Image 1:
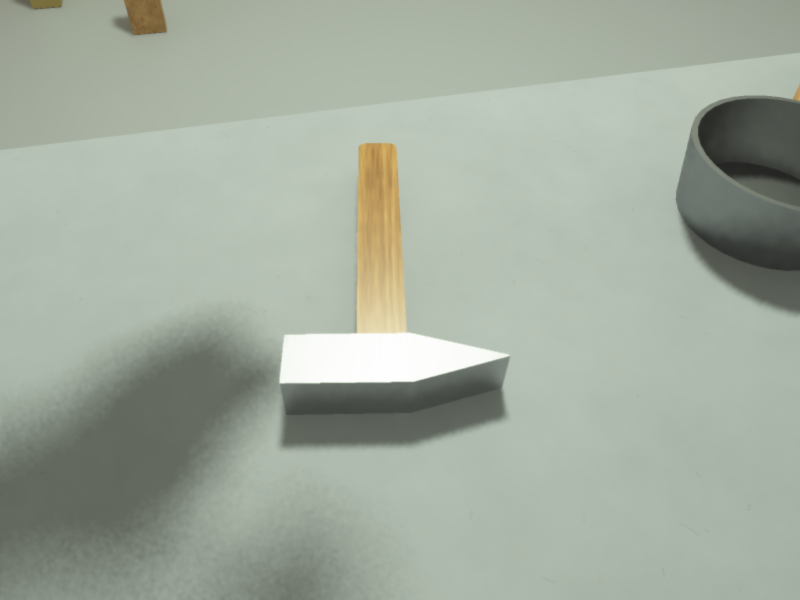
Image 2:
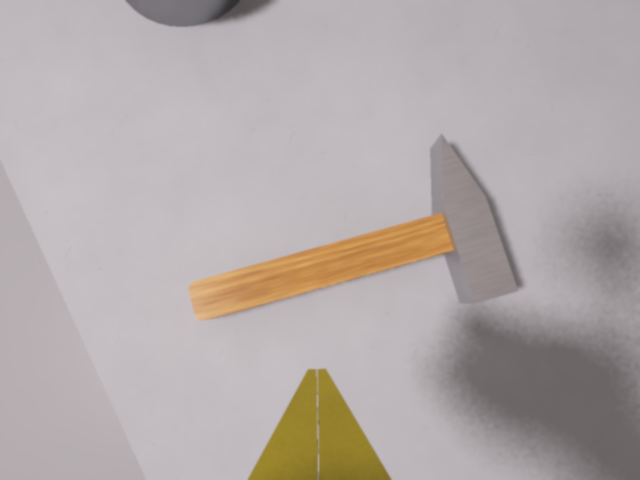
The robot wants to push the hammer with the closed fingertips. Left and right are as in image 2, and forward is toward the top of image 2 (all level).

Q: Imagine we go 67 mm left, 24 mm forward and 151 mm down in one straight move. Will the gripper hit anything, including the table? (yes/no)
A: yes
